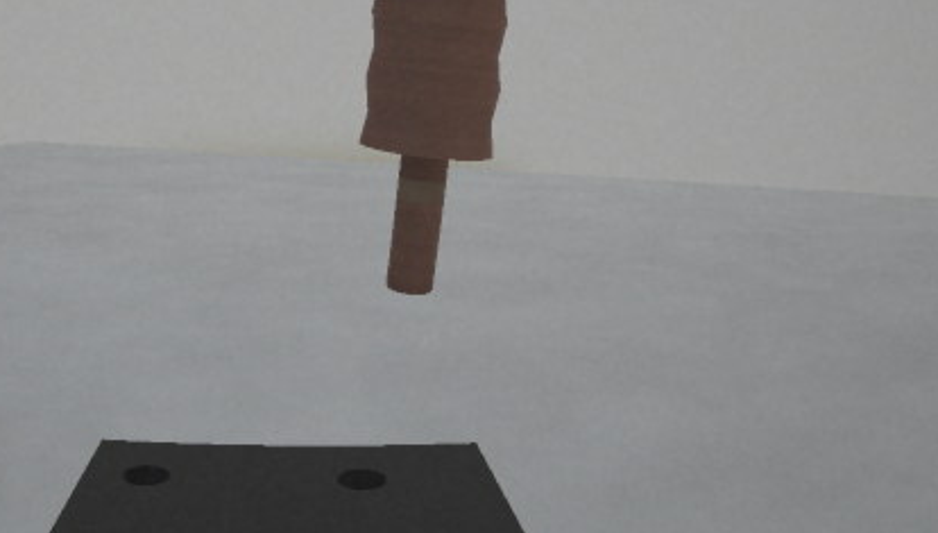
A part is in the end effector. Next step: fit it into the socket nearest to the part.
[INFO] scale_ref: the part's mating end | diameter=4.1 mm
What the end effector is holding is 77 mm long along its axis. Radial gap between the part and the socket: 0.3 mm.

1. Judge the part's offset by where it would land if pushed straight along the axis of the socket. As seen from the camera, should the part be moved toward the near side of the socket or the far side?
far
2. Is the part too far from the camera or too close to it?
Too close to the camera, by 0.9 mm.
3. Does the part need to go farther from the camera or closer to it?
Farther from the camera, by 0.9 mm.
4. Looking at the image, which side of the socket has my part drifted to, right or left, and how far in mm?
Right, 3.6 mm
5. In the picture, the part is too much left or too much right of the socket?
Too much right
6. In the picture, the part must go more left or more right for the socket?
More left
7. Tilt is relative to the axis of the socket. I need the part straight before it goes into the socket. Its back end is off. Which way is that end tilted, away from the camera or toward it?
Toward the camera.
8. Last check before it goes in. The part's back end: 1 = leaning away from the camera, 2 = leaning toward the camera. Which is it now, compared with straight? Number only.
2
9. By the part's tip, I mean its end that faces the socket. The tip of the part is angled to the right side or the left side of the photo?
It is angled to the left side.
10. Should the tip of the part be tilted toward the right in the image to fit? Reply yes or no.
yes
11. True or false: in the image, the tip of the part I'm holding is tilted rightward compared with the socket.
False
